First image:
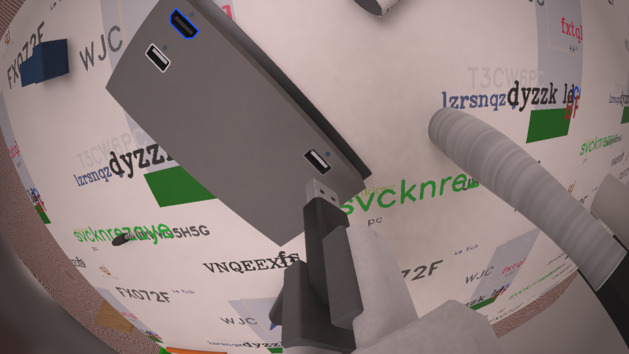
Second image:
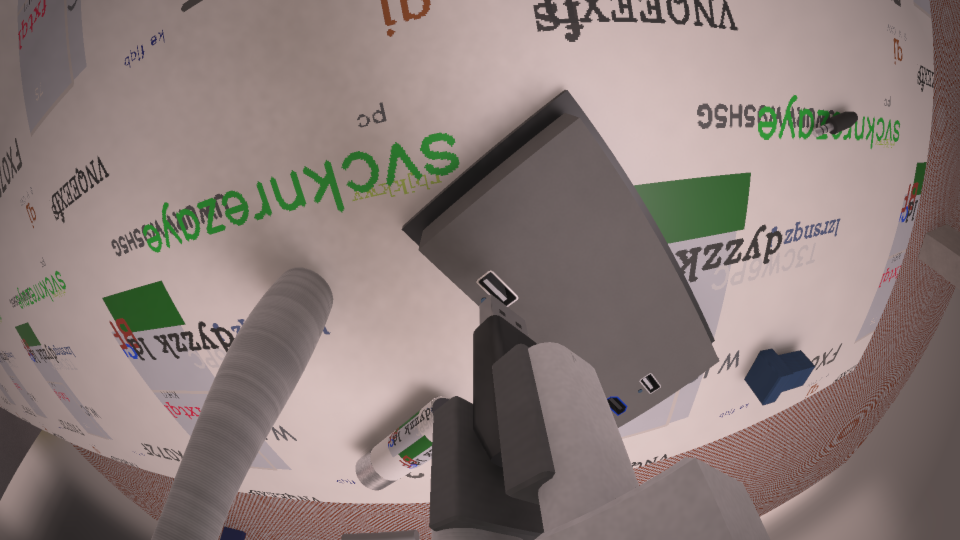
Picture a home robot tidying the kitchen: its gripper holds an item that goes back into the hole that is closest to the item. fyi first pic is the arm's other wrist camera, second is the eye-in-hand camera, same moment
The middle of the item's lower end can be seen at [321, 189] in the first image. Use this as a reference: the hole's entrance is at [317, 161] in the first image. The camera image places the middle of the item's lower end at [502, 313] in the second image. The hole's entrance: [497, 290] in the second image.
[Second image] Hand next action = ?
Swing the item's tail end 6° farther from the camera, pivoting on its tip. Turn it 8° clockwise, as seen from its tail end. Move the item 0.003 m farther from the camera. Then slide it straight in.
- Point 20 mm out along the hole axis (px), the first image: [321, 186]
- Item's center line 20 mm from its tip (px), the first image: [328, 229]
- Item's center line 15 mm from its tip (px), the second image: [507, 348]
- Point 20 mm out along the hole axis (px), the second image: [504, 333]
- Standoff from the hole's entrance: 0.016 m
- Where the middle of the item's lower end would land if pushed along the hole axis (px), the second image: [496, 280]
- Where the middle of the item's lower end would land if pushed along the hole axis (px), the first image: [318, 169]
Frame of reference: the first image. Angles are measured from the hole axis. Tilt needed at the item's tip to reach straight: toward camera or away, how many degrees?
Away, 6°
